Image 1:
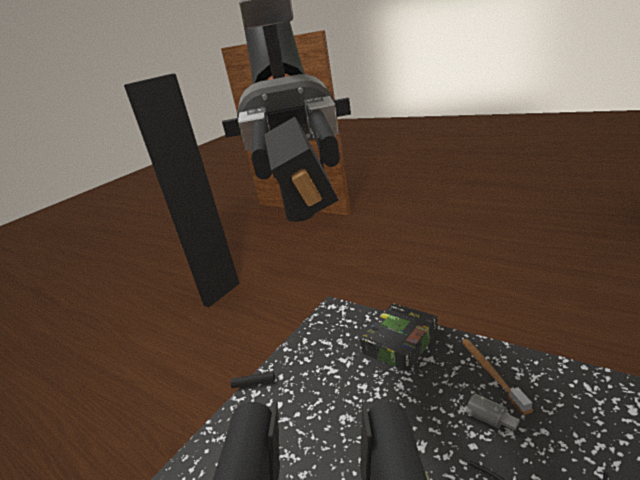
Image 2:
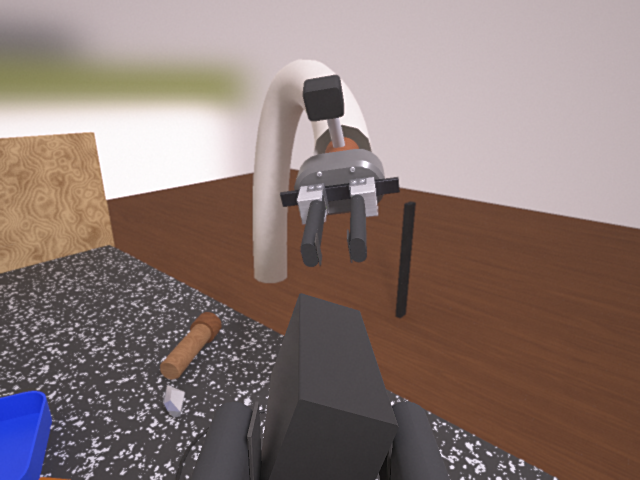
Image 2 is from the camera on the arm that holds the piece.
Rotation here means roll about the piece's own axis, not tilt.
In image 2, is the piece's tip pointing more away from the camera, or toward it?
away

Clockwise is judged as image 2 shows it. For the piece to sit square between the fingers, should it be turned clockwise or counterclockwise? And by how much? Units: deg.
counterclockwise, 19 degrees

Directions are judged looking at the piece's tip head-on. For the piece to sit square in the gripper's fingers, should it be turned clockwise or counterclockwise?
clockwise

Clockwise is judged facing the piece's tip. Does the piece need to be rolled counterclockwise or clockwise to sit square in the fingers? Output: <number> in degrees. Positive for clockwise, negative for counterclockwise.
19
